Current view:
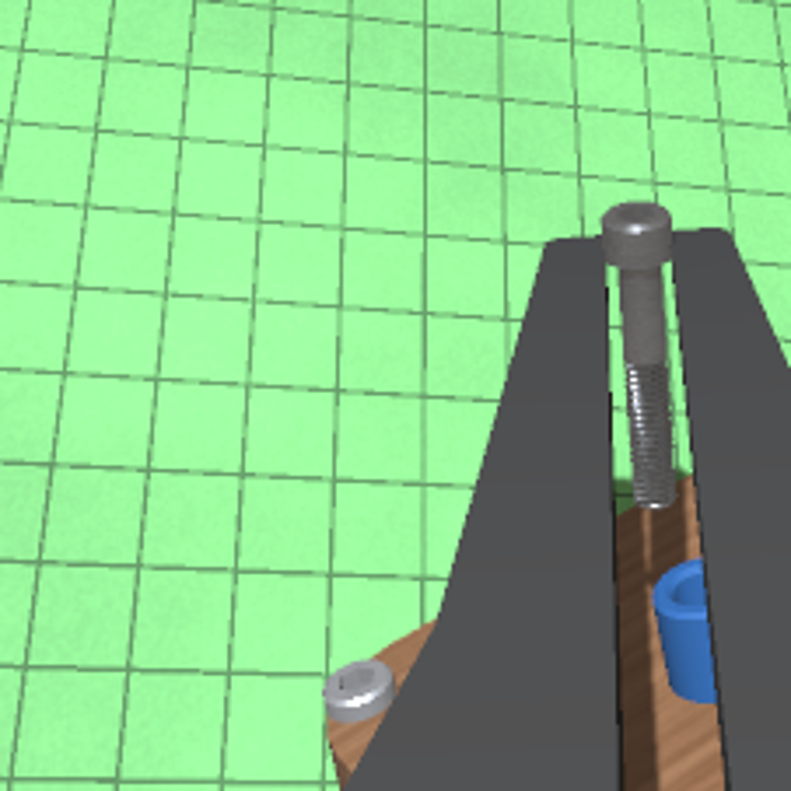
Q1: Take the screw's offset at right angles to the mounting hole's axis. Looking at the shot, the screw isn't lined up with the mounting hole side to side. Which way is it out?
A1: Left
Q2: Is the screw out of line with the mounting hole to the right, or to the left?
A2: left
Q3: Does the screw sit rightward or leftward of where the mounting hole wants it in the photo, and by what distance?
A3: Leftward, 2.5 mm
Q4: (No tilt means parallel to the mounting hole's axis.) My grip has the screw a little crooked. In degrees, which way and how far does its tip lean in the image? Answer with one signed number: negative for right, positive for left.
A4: 7°
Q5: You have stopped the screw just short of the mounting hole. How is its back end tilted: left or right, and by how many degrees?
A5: Right, 7°
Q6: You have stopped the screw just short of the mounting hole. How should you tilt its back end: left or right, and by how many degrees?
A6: Left, 7°
